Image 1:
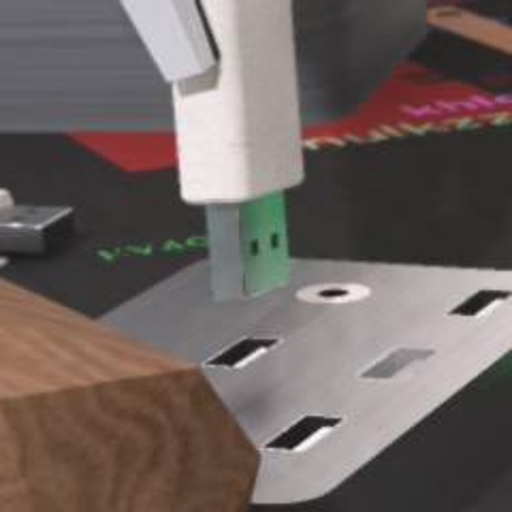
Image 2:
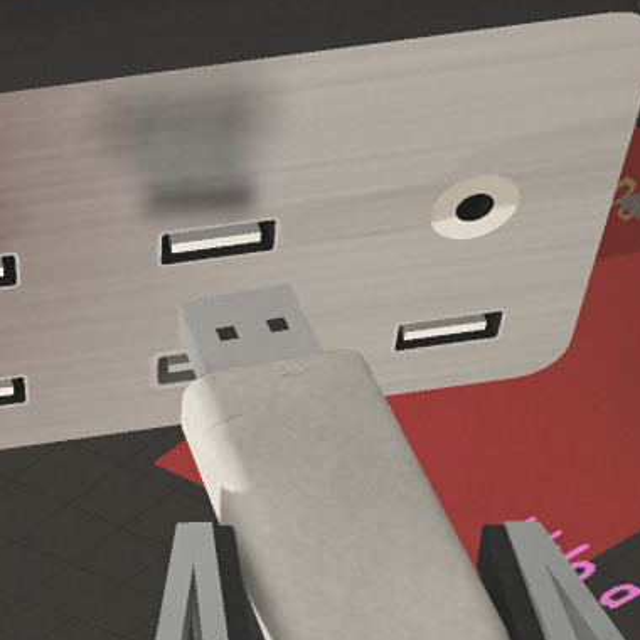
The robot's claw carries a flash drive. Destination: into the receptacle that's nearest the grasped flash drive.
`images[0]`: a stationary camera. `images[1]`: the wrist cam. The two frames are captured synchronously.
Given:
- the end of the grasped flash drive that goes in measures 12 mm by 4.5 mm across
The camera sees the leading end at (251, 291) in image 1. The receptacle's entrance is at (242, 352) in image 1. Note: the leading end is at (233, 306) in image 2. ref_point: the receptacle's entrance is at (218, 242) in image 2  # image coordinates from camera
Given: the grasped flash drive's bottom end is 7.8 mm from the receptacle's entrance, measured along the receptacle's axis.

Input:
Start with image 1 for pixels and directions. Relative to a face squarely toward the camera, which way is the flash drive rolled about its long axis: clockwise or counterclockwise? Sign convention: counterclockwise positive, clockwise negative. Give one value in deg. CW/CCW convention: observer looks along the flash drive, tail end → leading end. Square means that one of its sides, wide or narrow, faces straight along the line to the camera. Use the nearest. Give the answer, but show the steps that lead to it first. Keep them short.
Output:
Across its leading end, its midline runs from (235, 291) to (268, 291)
Square to the camera, that would run from (233, 292) to (270, 289)
So it's rolled about 28° clockwise
=> -28
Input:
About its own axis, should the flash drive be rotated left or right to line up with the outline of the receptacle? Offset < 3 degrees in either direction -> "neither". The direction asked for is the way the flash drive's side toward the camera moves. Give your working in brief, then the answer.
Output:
Across its leading end, its midline runs from (235, 291) to (268, 291)
Matched to the receptacle, that would run from (234, 291) to (268, 291)
So it's rolled about 2° left
=> neither
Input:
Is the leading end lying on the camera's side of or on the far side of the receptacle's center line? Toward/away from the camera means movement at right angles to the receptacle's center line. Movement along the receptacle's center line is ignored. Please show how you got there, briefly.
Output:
Image 1: leading end at (251, 291), receptacle at (242, 352)
Image 2: leading end at (233, 306), receptacle at (218, 242)
Let g be the gap along the axis, d the offset away from image 1's camera, and s the offset to the right in image 1
s ≈ 1.5 mm
In image 1 it looks 7.3 mm out along the axis: 0.96 g + 0.28 d = 7.3
In image 2 it looks -0.5 mm across the axis (right is positive): 0.98 d + 0.2 s = -0.5
Solving: g = 7.8 mm, d = -0.8 mm
=> camera's side
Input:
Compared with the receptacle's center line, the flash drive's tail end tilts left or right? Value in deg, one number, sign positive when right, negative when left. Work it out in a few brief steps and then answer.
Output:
Leading end at (251, 291)
30 mm back along its center line: (232, 40)
If it were straight, that would be at (238, 43)
The difference has a component of 6.7 px left
At about 8.51 px/mm, that's 6.7 / 8.51 = 0.8 mm
Its tail end leans asin(0.8 / 30) = 2° that way, so its leading end points right
=> -2
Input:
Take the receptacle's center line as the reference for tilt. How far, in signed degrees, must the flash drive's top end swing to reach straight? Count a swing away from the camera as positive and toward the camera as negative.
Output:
-6°
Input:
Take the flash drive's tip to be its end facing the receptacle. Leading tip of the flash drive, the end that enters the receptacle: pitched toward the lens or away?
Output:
Toward the lens
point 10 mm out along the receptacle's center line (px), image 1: (238, 272)
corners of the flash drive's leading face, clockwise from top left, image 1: (211, 300), (258, 282), (290, 282), (245, 300)
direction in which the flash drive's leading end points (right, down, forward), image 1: [0.09, 0.97, 0.24]
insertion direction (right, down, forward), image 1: [0.07, 0.94, 0.34]
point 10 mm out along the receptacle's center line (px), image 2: (239, 312)
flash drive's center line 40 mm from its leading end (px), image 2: (377, 621)
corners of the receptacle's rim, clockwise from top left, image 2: (161, 234), (276, 219), (273, 249), (161, 265)
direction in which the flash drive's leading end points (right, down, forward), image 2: [-0.20, -0.65, 0.73]
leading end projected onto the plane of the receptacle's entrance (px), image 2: (216, 252)
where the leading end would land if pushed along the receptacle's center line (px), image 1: (255, 353)
